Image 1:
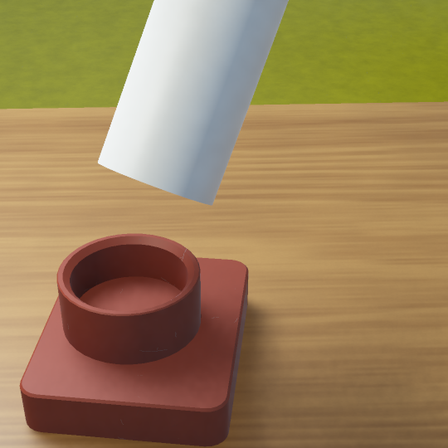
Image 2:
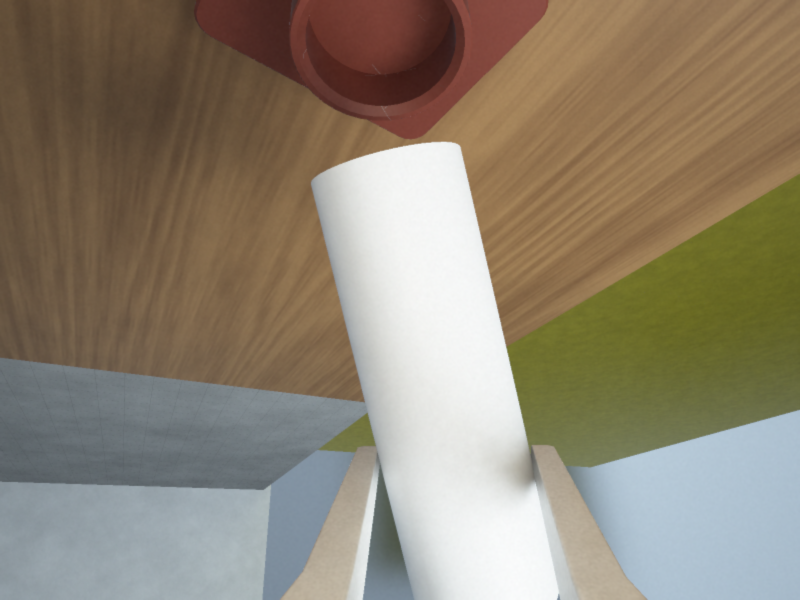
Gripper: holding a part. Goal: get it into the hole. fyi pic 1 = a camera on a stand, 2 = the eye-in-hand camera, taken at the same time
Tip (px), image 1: (155, 183)
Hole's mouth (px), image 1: (128, 271)
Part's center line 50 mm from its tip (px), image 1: (213, 21)
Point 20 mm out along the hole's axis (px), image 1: (124, 216)
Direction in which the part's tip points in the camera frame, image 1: [-0.35, 0.93, 0.15]
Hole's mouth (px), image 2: (381, 51)
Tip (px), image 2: (385, 167)
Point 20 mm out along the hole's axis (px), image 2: (383, 107)
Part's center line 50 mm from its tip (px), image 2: (433, 368)
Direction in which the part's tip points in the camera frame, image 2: [-0.23, -0.97, -0.07]
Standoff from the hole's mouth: 28 mm
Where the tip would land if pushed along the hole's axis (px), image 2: (383, 87)
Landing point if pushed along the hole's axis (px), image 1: (159, 261)
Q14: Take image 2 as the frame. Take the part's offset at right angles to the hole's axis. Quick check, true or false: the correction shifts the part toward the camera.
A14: True
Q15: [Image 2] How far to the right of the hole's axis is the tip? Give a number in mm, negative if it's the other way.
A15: 0
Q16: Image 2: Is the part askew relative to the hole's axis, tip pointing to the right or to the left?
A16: Left
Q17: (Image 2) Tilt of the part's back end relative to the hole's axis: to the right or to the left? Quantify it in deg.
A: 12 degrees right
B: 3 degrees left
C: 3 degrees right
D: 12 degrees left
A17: A
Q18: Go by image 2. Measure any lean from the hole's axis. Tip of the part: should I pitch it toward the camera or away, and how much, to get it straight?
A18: Away, 32°
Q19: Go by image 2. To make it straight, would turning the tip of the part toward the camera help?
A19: No
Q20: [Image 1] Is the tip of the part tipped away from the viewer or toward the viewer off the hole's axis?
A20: Toward
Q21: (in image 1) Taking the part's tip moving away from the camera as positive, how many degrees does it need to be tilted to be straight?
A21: 26°
